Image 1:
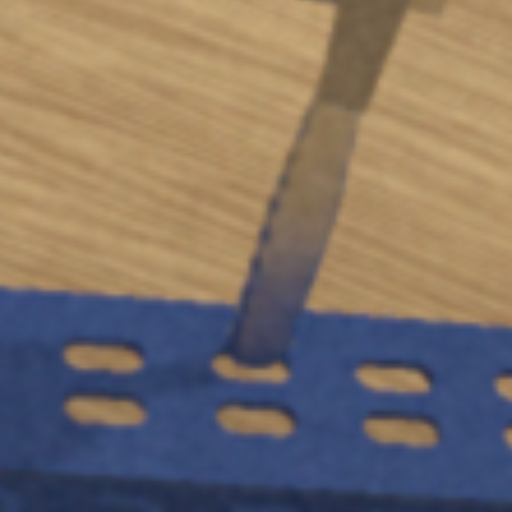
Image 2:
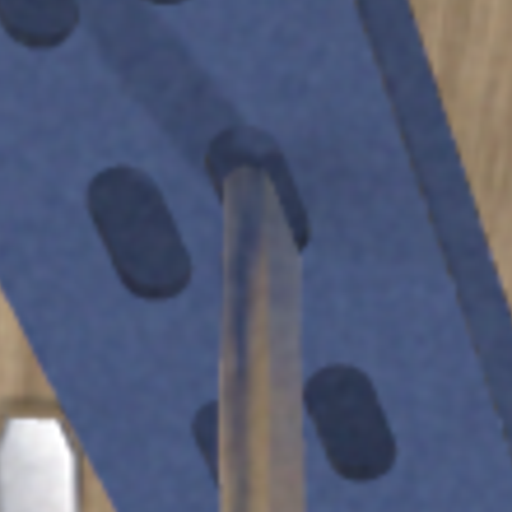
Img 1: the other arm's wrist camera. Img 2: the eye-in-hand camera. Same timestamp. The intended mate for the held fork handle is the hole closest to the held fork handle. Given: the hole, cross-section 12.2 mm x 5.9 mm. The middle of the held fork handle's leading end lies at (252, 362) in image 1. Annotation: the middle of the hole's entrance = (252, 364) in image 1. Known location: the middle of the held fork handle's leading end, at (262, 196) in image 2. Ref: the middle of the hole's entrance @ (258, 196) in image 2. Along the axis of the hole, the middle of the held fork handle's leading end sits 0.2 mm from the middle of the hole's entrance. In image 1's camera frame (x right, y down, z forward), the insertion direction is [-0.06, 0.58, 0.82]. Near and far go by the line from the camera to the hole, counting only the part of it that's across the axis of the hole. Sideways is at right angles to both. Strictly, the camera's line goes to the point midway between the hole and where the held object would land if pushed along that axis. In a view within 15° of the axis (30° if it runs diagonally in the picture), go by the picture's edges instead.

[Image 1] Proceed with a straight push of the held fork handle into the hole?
Yes. It's lined up and straight, so guide it straight in.

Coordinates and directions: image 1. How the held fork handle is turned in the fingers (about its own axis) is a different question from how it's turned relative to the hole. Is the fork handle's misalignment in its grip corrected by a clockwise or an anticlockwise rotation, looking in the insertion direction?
Clockwise
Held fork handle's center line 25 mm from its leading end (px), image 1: (288, 252)
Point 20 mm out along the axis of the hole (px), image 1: (281, 277)
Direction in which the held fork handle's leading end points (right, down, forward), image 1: [-0.06, 0.58, 0.82]
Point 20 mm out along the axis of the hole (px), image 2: (258, 346)
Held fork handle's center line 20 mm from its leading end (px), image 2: (262, 346)
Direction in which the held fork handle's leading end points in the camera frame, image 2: [0.00, -0.73, 0.69]
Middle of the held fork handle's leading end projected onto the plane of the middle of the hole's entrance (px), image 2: (262, 195)
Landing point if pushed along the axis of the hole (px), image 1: (251, 363)
